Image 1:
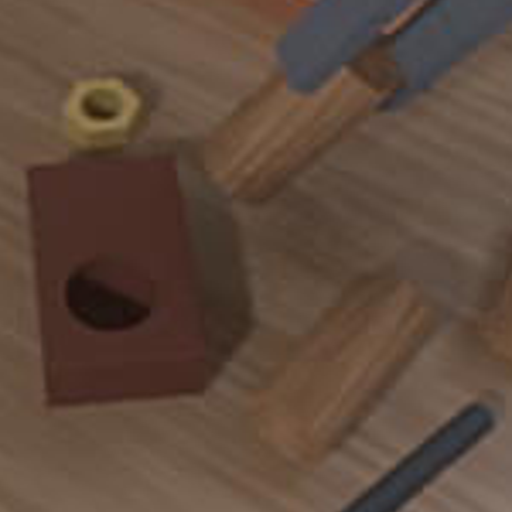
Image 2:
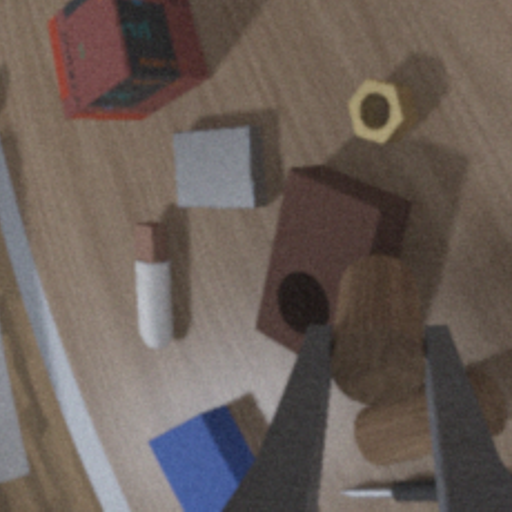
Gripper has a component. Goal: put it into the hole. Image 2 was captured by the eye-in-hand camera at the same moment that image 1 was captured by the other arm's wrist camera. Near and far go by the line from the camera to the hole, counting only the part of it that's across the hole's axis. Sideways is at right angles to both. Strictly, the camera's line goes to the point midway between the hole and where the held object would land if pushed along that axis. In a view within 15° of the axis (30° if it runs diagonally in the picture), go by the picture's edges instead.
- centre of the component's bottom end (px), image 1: (238, 169)
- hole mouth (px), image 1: (111, 292)
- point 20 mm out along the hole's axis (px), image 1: (110, 244)
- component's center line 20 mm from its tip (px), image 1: (289, 121)
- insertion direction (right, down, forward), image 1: [0.03, 0.57, 0.82]
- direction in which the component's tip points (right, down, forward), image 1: [-0.54, 0.52, 0.66]
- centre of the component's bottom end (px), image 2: (378, 290)
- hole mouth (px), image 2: (302, 303)
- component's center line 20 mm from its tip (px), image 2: (378, 319)
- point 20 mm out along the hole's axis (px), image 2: (263, 316)
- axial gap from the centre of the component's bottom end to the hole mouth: 13.6 mm
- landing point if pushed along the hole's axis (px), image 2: (402, 280)
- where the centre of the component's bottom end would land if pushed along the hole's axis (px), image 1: (234, 203)

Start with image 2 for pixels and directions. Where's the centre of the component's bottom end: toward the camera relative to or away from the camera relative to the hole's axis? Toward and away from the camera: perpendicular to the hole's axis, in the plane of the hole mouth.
toward

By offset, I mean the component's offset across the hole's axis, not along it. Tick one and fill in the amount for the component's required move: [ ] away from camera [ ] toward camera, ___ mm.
Away from camera, 42.7 mm

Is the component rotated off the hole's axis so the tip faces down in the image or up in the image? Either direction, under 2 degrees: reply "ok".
up

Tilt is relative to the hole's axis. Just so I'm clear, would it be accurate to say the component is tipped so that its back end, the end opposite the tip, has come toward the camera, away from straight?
Yes

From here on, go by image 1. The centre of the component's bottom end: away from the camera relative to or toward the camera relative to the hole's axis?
away

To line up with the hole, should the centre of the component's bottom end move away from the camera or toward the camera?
toward
